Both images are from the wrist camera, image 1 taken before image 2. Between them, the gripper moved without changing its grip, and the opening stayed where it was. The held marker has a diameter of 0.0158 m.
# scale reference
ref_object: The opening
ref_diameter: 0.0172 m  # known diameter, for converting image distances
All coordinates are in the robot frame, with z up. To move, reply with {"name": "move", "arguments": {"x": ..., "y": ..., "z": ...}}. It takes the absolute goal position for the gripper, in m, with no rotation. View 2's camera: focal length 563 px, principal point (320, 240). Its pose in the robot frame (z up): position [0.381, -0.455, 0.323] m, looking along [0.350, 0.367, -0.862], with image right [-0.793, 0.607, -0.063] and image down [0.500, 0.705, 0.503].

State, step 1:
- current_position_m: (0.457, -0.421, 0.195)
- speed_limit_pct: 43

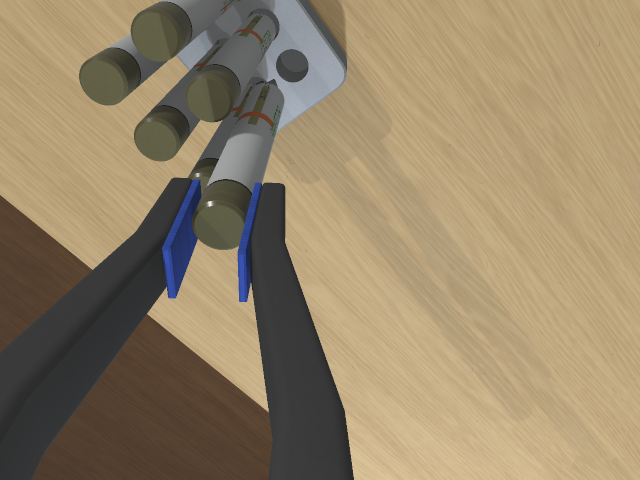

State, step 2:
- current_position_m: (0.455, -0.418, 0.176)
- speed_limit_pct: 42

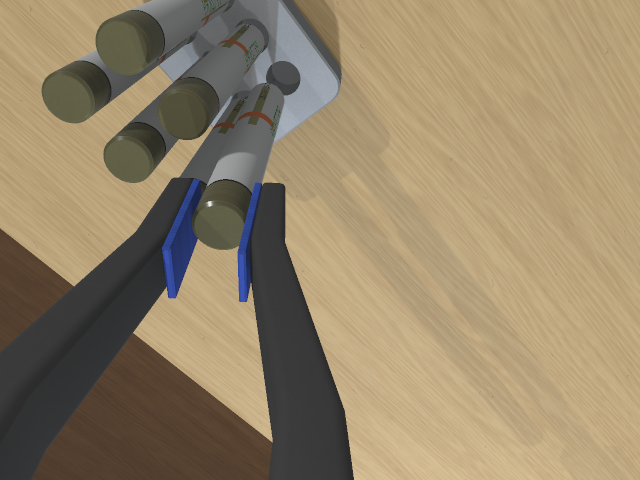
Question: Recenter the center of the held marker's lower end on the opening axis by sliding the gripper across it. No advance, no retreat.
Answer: {"name": "move", "arguments": {"x": 0.452, "y": -0.415, "z": 0.176}}

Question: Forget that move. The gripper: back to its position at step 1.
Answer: {"name": "move", "arguments": {"x": 0.457, "y": -0.421, "z": 0.195}}

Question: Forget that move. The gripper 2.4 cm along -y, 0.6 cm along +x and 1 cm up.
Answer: {"name": "move", "arguments": {"x": 0.461, "y": -0.442, "z": 0.186}}
